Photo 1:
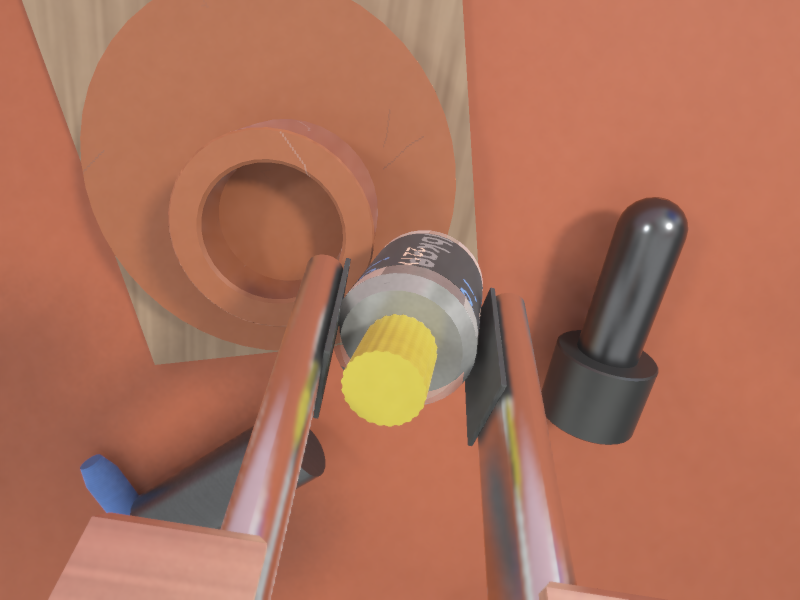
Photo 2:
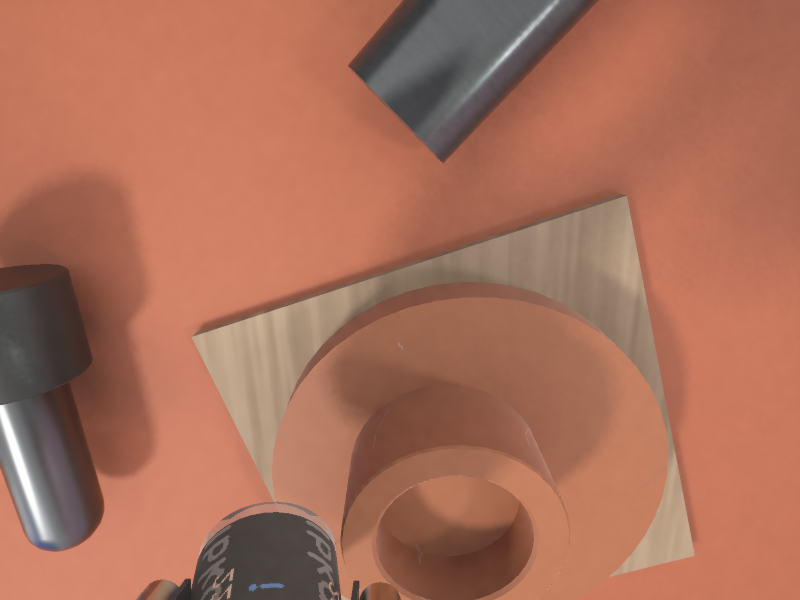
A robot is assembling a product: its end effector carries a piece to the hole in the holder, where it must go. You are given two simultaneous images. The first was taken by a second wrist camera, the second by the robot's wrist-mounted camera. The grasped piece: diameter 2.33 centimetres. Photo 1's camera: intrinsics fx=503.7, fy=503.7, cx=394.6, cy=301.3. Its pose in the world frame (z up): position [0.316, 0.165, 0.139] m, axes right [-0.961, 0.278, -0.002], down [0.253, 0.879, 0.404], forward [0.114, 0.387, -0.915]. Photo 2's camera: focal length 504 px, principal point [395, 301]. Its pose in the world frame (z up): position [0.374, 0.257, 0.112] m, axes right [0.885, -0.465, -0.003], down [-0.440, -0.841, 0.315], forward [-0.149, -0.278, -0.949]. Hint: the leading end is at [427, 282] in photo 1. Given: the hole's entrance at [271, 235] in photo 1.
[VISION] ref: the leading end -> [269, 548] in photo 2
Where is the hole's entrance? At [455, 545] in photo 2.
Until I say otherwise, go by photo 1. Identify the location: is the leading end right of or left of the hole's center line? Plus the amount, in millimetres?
right, 33.8 mm
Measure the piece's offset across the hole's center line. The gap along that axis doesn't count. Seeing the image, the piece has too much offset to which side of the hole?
The right
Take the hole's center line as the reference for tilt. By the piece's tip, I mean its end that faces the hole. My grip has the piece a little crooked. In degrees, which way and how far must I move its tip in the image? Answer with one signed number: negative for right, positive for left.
11°
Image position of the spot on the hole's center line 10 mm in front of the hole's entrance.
[259, 250]
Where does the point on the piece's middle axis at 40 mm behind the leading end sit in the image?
[387, 379]
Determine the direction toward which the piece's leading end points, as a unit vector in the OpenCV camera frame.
[0.19, -0.37, 0.91]
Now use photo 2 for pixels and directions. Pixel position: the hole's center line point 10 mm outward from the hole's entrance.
[461, 591]
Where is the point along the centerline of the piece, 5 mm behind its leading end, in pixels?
[268, 571]
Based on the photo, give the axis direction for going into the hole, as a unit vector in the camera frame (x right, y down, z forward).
[0.00, -0.32, 0.95]
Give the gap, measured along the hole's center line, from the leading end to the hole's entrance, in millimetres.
3.4 mm
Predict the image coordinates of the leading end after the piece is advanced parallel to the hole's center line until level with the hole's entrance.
[273, 534]
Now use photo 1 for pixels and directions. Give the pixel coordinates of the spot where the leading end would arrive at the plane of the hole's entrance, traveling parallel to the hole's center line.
[426, 276]
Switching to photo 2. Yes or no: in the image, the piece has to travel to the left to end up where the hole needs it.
No
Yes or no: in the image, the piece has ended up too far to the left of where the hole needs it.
Yes
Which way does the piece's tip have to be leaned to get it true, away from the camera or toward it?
Toward
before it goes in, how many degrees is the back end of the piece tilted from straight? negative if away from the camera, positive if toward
+2°
